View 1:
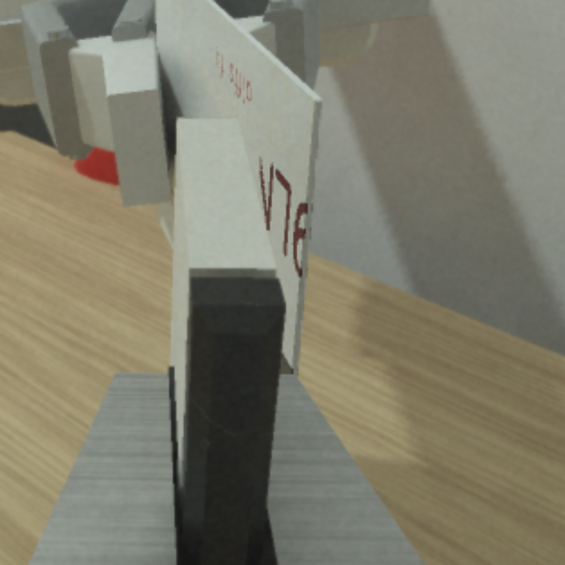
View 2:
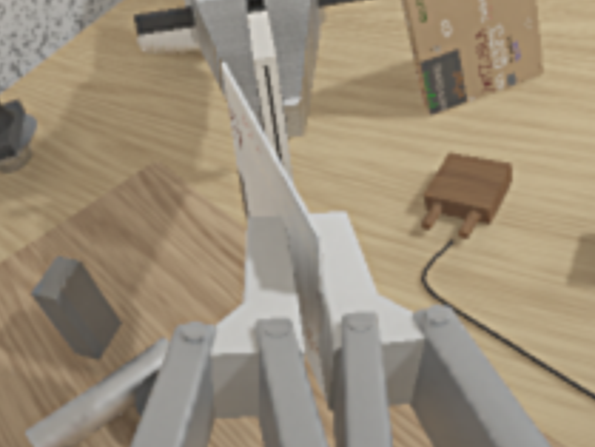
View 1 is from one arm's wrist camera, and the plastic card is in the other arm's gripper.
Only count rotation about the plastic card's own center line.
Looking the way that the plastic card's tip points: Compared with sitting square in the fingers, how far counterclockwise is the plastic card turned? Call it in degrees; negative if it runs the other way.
6
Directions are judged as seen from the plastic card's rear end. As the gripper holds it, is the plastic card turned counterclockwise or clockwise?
counterclockwise
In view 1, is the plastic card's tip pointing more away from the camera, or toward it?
toward
